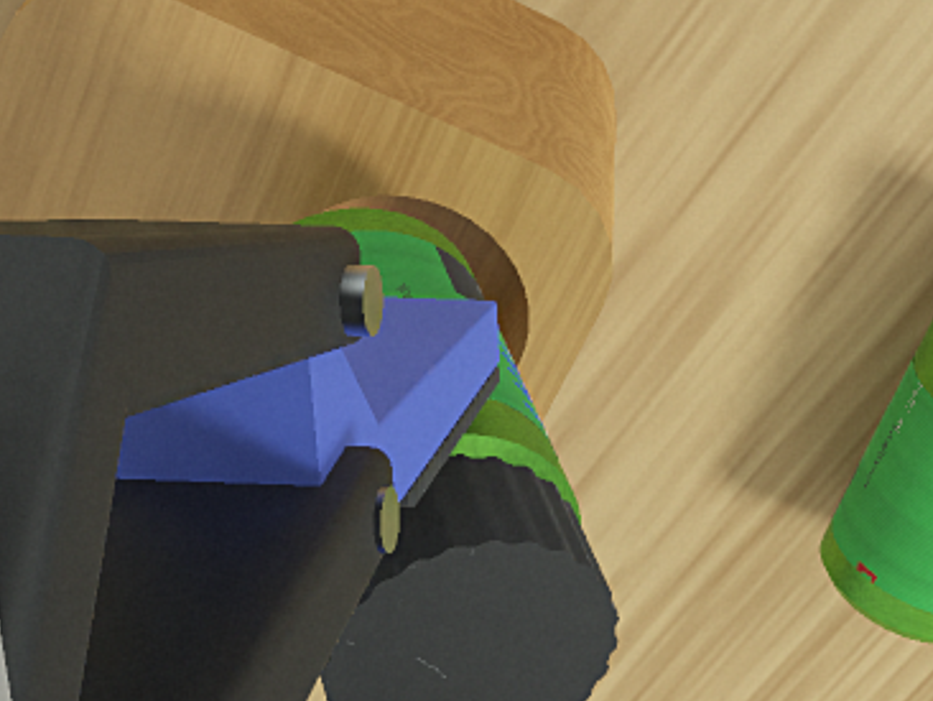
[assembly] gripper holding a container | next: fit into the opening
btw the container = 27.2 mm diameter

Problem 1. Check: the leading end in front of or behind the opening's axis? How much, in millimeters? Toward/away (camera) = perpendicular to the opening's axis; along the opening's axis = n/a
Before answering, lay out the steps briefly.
Leading end at x=346, y=311, opening at x=399, y=314
Gap along the axis ≈ 10.7 mm
Pushed straight in, it lands at x=358, y=266
Its miss has a component of 37.2 px toward the viewer
Scale that way ≈ 8.07 px/mm
Offset = 37.2 / 8.07 = 4.6 mm
Answer: 4.6 mm in front
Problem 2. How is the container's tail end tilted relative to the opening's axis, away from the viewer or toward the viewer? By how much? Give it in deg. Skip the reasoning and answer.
2° away
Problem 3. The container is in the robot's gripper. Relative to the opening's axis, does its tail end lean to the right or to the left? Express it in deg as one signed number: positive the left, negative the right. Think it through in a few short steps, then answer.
Leading end at x=346, y=311
50 mm back along its center line: x=462, y=622
If it were straight, that would be at x=278, y=584
The difference has a component of 189.3 px to the right
At about 11.9 px/mm, that's 189.3 / 11.9 = 15.9 mm
Its tail end leans asin(15.9 / 50) = 19° that way, so its leading end points to the left
Answer: -19
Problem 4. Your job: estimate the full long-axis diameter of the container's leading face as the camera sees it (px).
225
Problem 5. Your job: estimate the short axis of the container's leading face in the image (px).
183
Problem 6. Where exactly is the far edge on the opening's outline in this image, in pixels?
x=373, y=422
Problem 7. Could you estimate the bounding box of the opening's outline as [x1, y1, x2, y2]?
[266, 195, 529, 425]
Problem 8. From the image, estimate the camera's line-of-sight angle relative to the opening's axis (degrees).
28
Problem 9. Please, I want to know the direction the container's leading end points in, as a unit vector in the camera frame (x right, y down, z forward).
[-0.38, -0.63, 0.68]
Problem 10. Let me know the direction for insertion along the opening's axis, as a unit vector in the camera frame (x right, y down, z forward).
[-0.09, -0.56, 0.82]
